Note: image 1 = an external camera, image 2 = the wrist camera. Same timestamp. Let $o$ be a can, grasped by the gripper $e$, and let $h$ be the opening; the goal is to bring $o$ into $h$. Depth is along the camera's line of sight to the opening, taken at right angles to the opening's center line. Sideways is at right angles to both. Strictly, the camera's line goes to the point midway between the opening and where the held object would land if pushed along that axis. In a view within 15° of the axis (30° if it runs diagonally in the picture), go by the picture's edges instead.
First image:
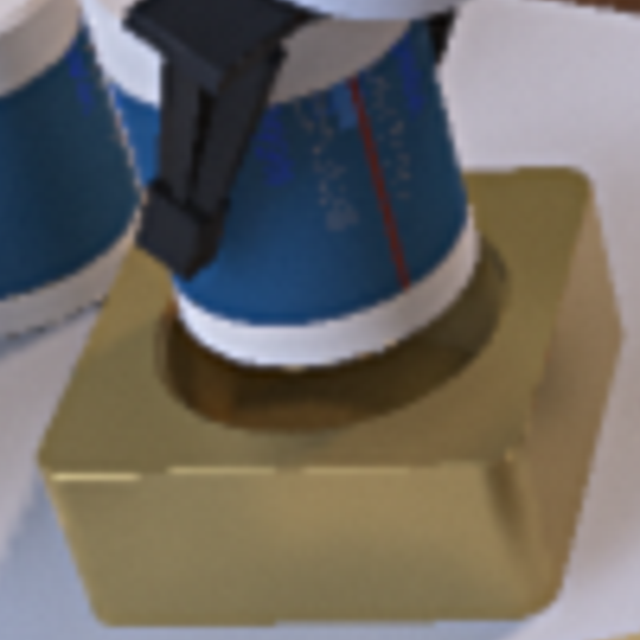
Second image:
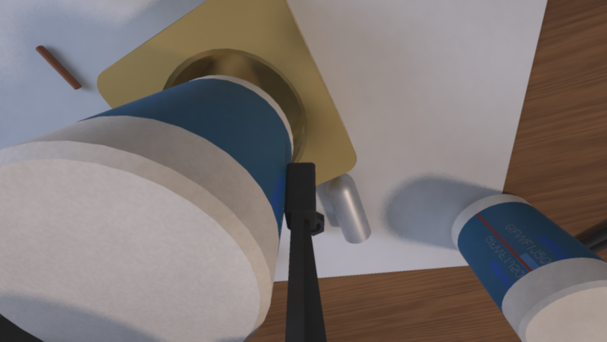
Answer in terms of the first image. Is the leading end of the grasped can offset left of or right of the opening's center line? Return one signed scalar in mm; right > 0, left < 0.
1.8
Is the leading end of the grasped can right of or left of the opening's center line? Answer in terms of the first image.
right
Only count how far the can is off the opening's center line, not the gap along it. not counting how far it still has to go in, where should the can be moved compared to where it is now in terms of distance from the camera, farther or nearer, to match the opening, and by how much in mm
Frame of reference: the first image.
farther, 2.0 mm
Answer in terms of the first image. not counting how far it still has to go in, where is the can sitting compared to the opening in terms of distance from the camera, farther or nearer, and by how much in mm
nearer, 2.0 mm
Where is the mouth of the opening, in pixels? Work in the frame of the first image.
(332, 314)
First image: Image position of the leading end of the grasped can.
(331, 276)
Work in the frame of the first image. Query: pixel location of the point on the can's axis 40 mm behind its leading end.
(286, 115)
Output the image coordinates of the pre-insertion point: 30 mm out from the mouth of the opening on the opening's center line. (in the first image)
(299, 196)
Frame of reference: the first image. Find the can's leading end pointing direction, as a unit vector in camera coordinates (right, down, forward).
[0.07, 0.79, 0.61]
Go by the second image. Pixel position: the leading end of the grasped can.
(229, 142)
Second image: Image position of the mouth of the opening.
(234, 129)
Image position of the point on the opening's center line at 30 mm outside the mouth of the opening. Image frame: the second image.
(214, 154)
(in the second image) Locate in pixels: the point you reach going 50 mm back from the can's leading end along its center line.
(180, 205)
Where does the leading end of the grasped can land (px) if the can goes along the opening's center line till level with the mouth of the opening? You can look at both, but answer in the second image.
(235, 134)
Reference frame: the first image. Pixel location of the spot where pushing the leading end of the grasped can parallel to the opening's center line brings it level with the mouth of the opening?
(342, 317)
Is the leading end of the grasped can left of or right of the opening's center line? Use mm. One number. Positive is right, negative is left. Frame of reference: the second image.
0.0
